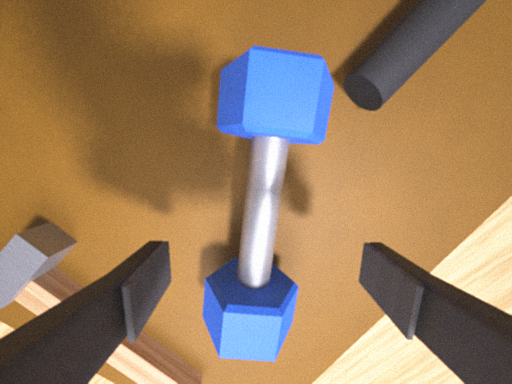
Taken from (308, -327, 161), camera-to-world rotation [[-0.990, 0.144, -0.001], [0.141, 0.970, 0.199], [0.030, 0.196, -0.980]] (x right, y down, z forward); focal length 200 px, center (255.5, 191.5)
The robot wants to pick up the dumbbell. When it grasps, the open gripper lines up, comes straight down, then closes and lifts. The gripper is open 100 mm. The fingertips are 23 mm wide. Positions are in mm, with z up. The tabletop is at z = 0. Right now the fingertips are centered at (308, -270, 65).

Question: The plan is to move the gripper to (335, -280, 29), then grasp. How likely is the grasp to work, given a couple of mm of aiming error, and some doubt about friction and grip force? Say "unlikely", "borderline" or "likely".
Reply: borderline
